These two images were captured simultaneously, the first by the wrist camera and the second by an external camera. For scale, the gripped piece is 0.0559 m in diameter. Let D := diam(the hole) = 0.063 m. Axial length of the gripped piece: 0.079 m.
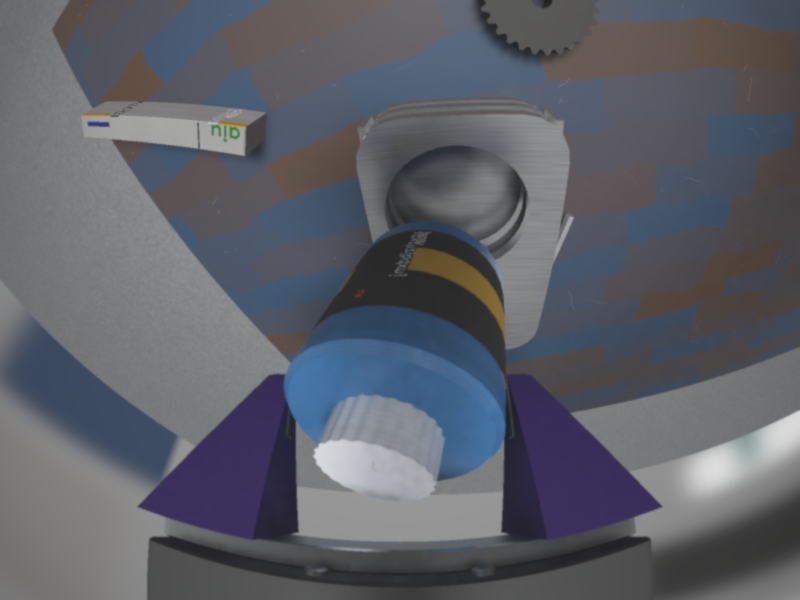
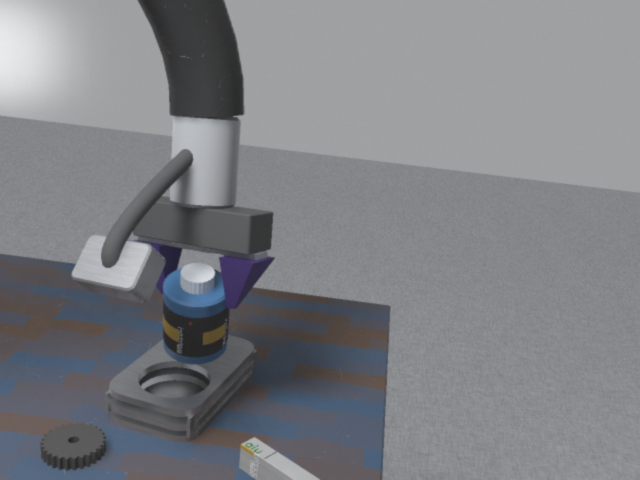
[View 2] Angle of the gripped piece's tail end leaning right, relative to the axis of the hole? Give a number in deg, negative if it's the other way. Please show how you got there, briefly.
Leading end at [195, 344]
50 mm back along its center line: [196, 299]
If it were straight, that would be at [197, 292]
The difference has a component of 0.7 px left
At about 1.19 px/mm, that's 0.7 / 1.19 = 0.6 mm
Its tail end leans asin(0.6 / 50) = 1° that way, so its leading end points right
So: -1
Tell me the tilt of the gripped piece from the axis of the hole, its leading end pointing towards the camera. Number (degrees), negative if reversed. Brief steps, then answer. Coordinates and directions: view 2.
Leading end at [195, 344]
50 mm back along its center line: [196, 299]
If it were straight, that would be at [197, 292]
The difference has a component of 5.8 px closer to the camera
At about 0.49 px/mm, that's 5.8 / 0.49 = 11.8 mm
Its tail end leans asin(11.8 / 50) = 14° that way, so its leading end points farther from the camera
So: -14
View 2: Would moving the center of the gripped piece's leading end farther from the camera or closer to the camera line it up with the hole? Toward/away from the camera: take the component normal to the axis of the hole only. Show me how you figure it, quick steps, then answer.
View 2: leading end at [195, 344], hole at [174, 378]
View 1: leading end at [430, 287], hole at [457, 214]
Let g be the gap along the axis, d the offset away from view 2's camera, and s the offset to the right in view 2
s ≈ 16.7 mm
In view 2 it looks 30.0 mm out along the axis: 0.86 g + 0.51 d - 0.01 s = 30.0
In view 1 it looks 27.5 mm out along the axis: 0.52 g + 0.76 d + 0.38 s = 27.5
Solving: g = 31.3 mm, d = 6.5 mm
So: closer
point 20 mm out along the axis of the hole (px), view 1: [459, 241]
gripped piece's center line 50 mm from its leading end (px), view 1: [401, 383]
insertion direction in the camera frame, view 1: [0.10, -0.72, 0.69]
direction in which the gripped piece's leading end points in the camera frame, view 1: [0.22, -0.55, 0.81]
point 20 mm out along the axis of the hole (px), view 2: [175, 358]
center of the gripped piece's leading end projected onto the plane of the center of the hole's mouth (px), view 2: [194, 375]
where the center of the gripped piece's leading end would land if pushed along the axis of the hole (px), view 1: [432, 240]
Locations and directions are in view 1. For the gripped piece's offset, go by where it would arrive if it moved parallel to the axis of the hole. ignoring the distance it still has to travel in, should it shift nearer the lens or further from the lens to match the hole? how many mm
nearer the lens, 14.0 mm
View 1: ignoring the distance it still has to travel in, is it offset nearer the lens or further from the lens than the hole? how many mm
further from the lens, 14.0 mm
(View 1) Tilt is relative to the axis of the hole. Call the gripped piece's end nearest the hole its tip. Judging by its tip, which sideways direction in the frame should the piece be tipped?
Left
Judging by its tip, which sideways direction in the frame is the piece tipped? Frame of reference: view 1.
Right
